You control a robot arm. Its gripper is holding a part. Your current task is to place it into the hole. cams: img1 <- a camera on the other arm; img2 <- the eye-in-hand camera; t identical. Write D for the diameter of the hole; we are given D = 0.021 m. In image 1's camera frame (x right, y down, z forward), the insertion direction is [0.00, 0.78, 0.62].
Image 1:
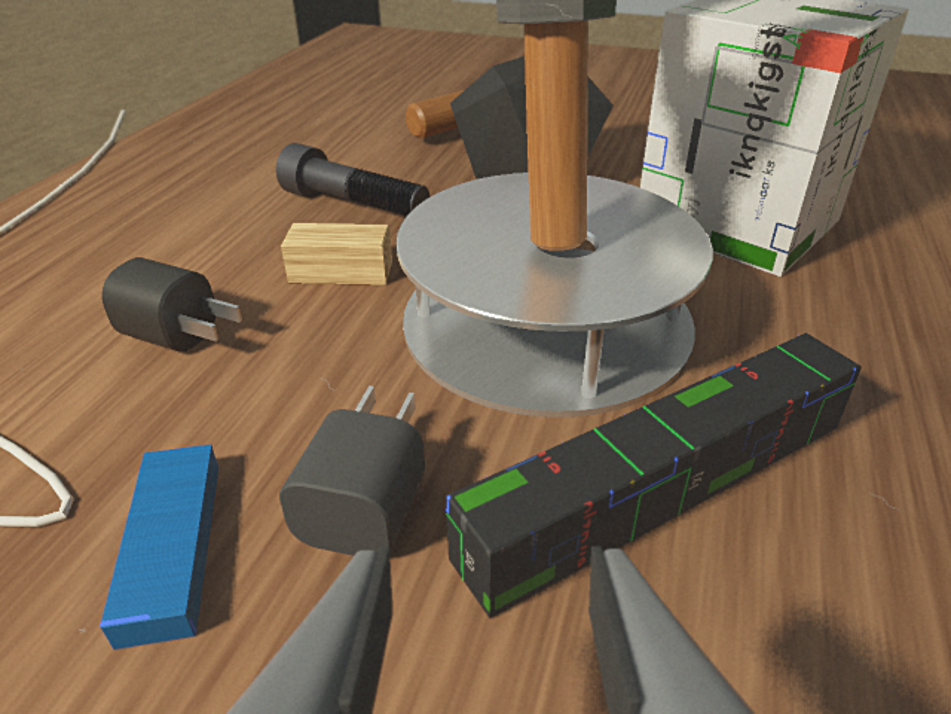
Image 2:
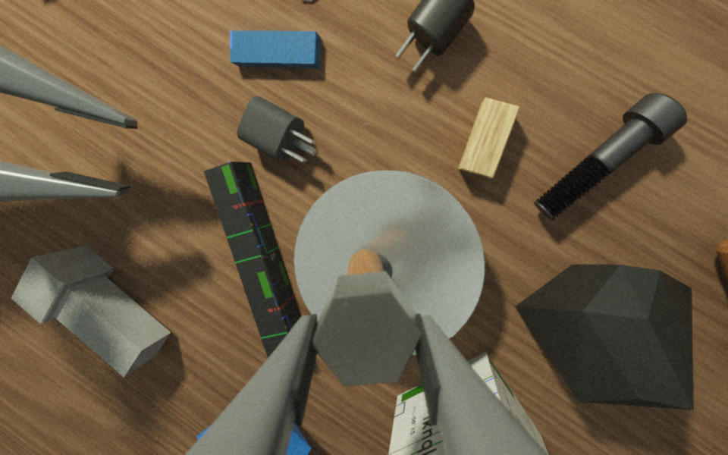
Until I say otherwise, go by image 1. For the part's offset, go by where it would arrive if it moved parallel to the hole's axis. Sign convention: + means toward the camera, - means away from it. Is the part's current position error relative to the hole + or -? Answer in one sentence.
The error is +.
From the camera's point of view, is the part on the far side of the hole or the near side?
The near side
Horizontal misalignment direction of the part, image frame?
left
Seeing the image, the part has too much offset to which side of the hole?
The left
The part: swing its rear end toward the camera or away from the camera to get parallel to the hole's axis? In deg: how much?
toward, 10°
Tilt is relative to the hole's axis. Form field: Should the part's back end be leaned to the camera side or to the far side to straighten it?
The back end should be leaned 10° to the camera side.
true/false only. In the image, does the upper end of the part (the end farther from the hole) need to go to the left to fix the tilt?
false
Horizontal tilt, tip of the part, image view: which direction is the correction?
Left
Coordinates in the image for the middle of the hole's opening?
[566, 241]
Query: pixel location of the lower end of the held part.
[558, 243]
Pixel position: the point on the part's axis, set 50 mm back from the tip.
[556, 89]
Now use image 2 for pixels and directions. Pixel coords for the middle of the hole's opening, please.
[374, 272]
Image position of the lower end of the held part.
[365, 265]
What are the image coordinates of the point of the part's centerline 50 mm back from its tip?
[365, 294]
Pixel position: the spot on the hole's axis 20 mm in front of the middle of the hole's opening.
[368, 283]
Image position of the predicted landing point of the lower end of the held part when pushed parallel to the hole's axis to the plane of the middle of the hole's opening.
[366, 264]
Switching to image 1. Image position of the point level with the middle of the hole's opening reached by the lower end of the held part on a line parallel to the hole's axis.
[558, 250]
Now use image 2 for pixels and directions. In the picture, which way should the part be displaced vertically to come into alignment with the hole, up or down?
Down
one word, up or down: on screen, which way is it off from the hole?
up
